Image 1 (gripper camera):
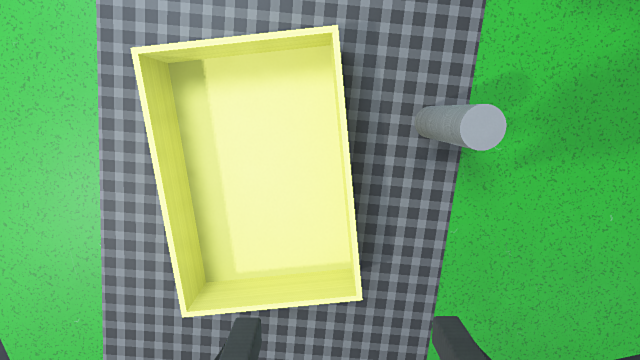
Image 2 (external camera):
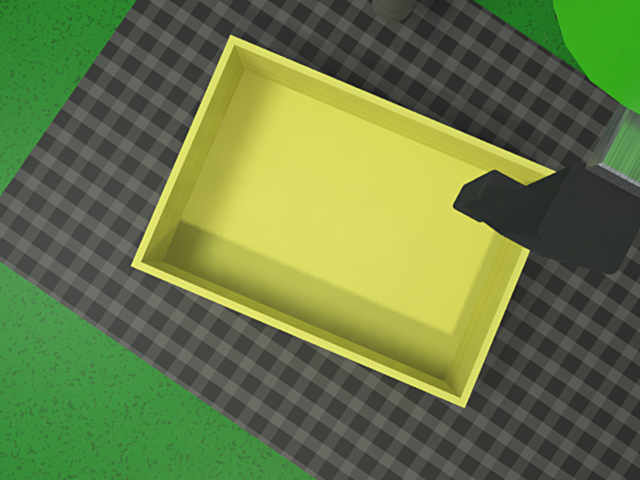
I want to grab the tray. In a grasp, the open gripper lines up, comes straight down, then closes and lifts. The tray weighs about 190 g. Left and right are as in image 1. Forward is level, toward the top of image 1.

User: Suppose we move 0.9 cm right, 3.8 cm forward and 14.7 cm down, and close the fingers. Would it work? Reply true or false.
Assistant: true

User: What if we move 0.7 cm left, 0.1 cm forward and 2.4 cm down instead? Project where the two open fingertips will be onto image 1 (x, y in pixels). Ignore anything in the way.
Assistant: (254, 297) and (401, 296)

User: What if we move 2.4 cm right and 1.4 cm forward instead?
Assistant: (321, 299) and (495, 297)
